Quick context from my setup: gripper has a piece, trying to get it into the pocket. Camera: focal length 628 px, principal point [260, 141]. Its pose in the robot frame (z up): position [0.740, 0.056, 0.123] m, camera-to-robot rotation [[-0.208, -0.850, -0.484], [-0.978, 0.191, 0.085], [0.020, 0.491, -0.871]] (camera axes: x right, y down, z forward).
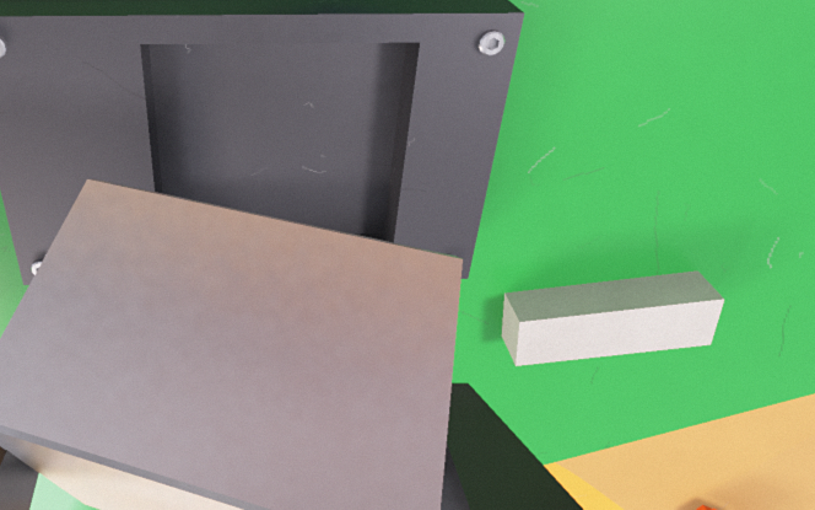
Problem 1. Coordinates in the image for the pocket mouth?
[278, 163]

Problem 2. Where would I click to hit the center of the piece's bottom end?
[271, 297]

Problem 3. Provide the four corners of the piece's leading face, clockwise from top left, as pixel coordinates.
[94, 179], [456, 256], [404, 386], [156, 322]

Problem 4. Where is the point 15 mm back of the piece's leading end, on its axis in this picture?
[244, 391]

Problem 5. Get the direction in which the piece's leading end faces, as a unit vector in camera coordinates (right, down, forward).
[0.27, -0.76, 0.60]

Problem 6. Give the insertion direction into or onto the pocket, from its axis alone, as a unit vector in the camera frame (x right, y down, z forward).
[-0.02, -0.49, 0.87]

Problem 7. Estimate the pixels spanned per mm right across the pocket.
4.8

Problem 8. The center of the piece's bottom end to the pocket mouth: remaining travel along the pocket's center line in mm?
37.9 mm

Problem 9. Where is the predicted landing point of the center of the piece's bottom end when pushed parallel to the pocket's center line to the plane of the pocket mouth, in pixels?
[264, 169]

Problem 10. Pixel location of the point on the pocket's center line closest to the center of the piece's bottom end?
[289, 289]

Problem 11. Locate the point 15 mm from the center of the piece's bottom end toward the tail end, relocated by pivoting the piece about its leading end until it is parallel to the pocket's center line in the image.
[275, 374]

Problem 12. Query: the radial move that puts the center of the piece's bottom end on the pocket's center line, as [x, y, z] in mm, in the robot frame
[0.9, -3.2, 0.0]

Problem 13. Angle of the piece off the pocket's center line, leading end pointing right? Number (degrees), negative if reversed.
18

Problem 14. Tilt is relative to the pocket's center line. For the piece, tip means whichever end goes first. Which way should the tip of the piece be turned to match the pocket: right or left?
Left

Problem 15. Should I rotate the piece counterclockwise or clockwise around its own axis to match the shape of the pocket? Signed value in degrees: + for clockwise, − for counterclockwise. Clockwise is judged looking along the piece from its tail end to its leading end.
0

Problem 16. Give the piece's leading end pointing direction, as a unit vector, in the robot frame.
[0.30, -0.36, -0.89]

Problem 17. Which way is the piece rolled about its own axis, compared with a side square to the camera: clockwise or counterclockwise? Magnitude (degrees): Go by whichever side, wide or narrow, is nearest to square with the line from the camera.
9° counterclockwise

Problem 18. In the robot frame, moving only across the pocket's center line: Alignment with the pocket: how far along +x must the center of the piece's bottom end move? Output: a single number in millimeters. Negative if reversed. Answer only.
0.9

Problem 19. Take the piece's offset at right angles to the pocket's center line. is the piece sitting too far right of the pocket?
no

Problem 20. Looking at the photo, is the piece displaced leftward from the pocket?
Yes

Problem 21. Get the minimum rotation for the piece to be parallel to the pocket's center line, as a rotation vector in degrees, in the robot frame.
[21, 18, 0]

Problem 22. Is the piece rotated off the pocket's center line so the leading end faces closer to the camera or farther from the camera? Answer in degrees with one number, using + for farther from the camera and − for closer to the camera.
-21

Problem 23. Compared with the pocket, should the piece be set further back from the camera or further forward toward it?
Further forward

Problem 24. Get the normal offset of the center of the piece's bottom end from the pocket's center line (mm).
3.3

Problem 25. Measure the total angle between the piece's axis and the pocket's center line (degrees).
28
